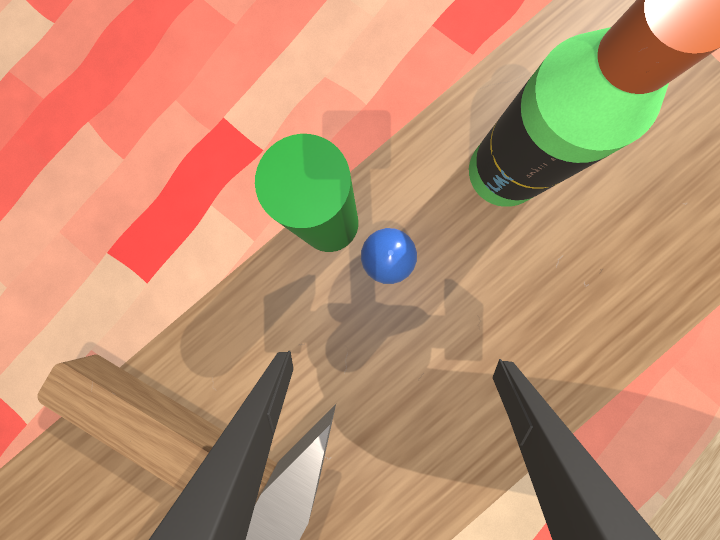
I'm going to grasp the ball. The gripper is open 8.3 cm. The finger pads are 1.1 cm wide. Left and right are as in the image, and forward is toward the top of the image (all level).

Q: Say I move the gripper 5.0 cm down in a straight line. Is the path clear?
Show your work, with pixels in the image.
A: Path of the gripper's tip: [392, 364] to [385, 341]
Height above the table: 8.1 cm to 3.0 cm
Nothing is in the way.
Answer: Yes
